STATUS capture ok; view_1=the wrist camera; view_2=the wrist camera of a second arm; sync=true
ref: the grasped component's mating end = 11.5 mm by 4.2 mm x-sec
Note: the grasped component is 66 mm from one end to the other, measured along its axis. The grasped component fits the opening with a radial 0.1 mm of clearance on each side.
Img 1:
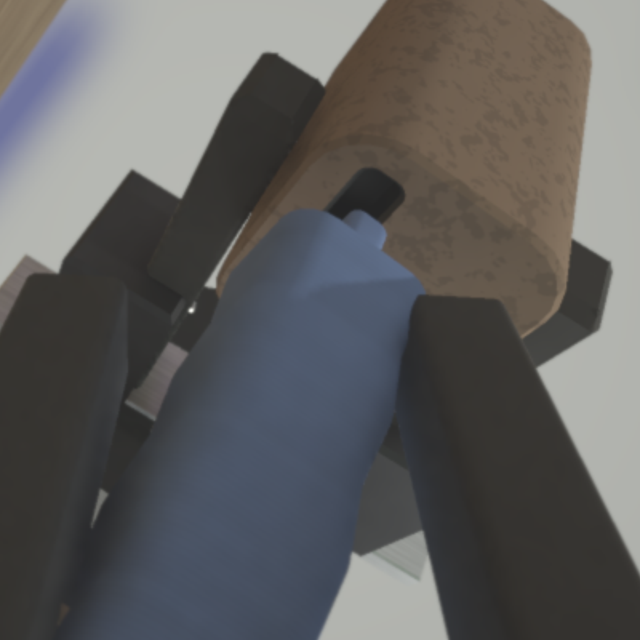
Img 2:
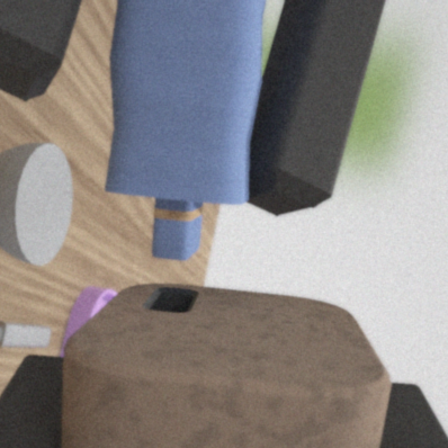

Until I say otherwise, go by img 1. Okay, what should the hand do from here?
Twist the grasped component 2° counterclockwise, as seen from its tail end. Then guide it straight in.

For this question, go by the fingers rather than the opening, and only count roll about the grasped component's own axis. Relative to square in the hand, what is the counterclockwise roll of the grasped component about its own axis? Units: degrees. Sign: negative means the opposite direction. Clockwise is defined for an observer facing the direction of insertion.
-28
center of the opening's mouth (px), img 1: (353, 215)
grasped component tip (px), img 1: (340, 249)
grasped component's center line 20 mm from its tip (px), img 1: (275, 400)
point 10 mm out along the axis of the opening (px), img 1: (327, 277)
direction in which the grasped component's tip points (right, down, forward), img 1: [0.35, -0.62, 0.70]
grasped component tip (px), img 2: (176, 252)
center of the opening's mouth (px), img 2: (172, 299)
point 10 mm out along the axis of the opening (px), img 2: (178, 216)
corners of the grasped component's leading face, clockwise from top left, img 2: (150, 257), (169, 244), (199, 248), (185, 261)
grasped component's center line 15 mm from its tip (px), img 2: (186, 119)
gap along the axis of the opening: 6 mm
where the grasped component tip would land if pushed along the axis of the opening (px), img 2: (173, 298)
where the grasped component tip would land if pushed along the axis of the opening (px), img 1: (355, 215)
